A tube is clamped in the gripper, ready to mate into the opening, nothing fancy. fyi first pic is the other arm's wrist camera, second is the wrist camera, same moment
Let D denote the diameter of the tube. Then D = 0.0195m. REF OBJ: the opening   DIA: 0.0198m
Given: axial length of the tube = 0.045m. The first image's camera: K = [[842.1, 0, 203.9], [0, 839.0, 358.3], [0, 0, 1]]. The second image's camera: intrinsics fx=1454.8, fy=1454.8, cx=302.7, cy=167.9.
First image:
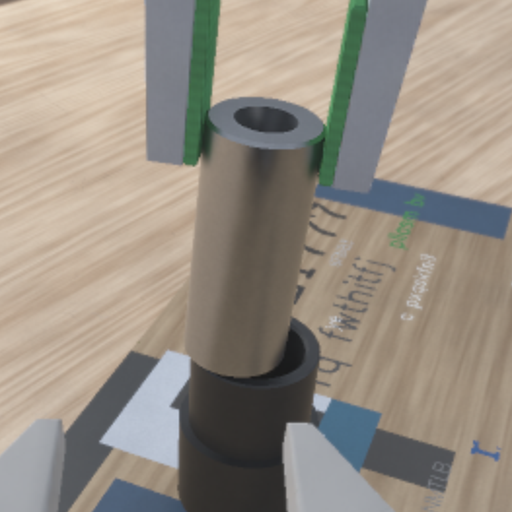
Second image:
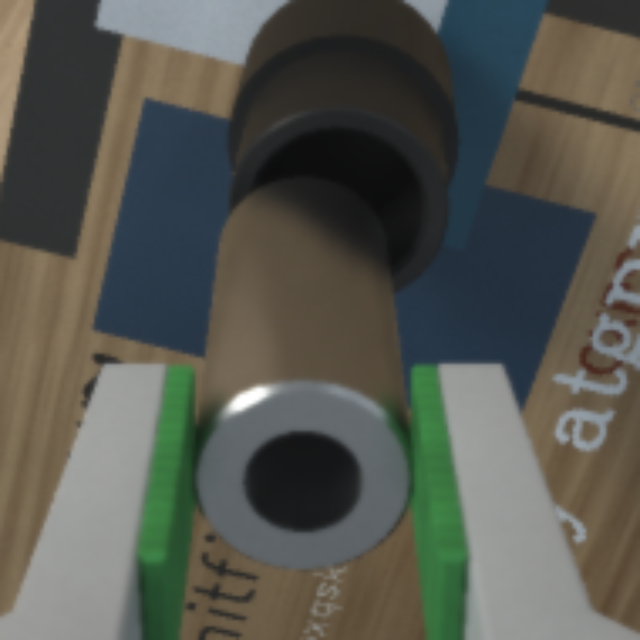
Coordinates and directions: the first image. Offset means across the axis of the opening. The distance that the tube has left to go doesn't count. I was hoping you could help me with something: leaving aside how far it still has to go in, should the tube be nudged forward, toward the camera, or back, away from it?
back
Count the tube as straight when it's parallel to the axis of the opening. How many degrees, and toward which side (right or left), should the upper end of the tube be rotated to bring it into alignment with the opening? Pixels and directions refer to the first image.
3° to the left
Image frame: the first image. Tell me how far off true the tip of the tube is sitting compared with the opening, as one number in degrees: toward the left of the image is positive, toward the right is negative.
3°
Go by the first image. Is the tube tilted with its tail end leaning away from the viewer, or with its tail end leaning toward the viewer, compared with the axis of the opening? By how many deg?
away, 1°
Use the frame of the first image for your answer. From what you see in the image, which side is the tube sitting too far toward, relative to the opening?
The left
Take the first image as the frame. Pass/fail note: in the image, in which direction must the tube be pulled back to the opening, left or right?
Right
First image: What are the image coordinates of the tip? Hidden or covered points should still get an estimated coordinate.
[234, 344]
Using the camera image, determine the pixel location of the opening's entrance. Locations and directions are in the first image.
[255, 344]
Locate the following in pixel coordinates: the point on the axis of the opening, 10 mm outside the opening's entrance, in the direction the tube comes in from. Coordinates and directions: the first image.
[259, 303]
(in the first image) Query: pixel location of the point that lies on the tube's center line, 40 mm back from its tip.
[261, 150]
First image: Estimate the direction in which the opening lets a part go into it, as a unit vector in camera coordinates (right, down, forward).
[-0.03, 0.77, 0.64]
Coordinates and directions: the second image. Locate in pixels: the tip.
[303, 254]
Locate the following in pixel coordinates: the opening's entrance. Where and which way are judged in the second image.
[338, 211]
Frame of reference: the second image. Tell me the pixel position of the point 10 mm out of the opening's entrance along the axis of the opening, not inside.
[335, 250]
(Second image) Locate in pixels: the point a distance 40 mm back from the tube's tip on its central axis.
[303, 447]
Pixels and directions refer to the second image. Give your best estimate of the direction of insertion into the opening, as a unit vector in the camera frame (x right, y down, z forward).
[0.05, -0.40, 0.92]
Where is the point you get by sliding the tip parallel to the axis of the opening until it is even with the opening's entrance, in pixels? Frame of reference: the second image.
[304, 244]
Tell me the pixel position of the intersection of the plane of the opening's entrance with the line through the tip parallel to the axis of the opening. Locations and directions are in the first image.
[233, 355]
